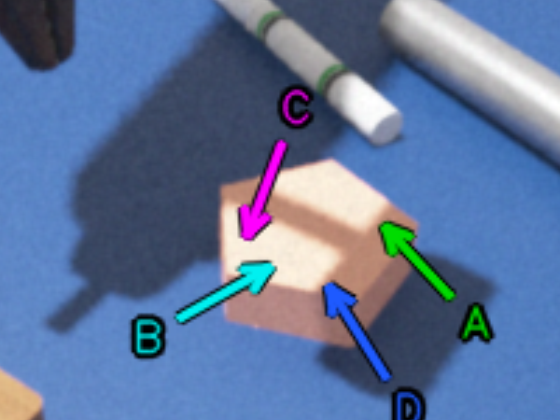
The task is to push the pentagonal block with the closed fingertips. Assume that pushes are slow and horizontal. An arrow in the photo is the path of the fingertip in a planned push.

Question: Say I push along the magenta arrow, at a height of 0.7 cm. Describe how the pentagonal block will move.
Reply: It slides, and turns counterclockwise by about 25° (seen from above).
